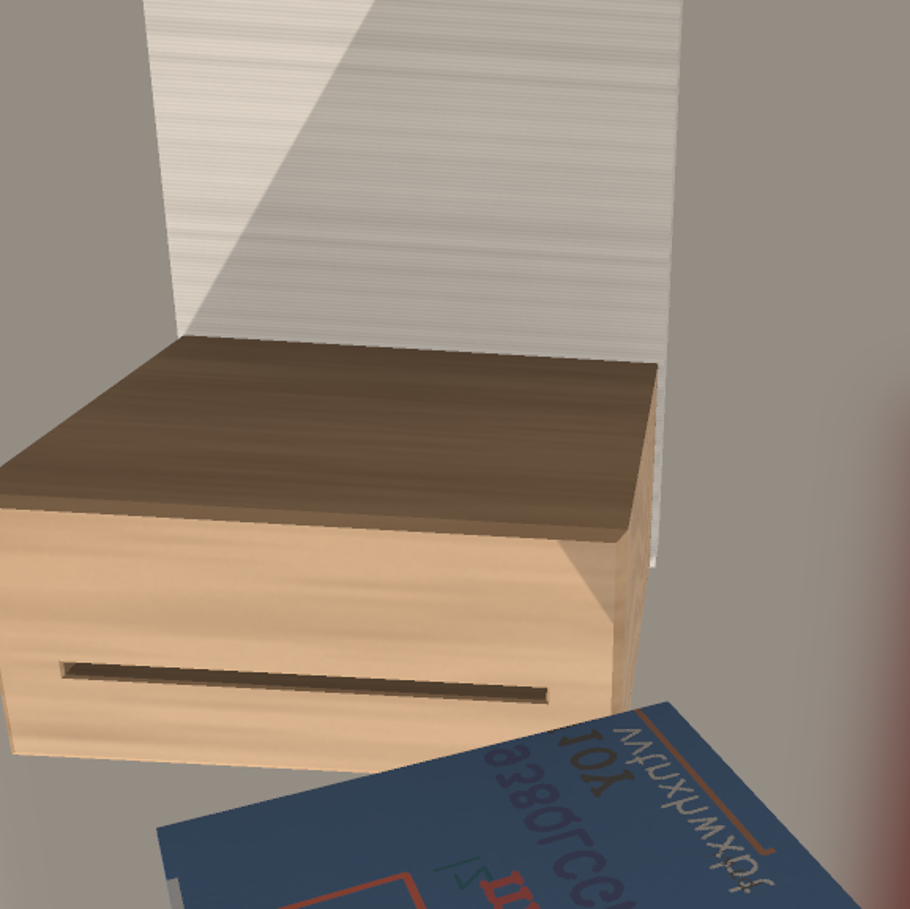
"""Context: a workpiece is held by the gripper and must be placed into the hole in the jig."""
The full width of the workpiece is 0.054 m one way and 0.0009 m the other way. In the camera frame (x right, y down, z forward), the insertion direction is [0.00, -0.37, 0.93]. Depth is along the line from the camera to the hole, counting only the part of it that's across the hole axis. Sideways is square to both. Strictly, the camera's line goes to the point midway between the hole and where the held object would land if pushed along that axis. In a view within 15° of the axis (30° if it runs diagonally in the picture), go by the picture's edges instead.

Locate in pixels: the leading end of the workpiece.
(435, 761)
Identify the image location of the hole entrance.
(305, 682)
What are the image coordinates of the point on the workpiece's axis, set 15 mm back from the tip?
(481, 841)
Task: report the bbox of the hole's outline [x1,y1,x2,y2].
[67, 663, 540, 701]
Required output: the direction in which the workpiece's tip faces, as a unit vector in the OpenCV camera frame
[-0.48, -0.31, 0.82]
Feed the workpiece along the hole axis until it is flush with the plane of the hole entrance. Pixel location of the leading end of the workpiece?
(460, 693)
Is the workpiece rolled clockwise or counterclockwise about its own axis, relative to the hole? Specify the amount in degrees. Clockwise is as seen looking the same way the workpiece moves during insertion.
1.1° counterclockwise
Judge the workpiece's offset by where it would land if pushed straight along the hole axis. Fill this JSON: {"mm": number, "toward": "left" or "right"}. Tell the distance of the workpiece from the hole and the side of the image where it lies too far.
{"mm": 16.3, "toward": "right"}
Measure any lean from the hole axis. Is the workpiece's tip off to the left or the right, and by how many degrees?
The left, 24.9°
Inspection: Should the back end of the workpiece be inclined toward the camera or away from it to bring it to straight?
The back end should be inclined 14.9° away from the camera.
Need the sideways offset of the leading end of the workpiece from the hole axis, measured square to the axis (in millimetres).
17.6
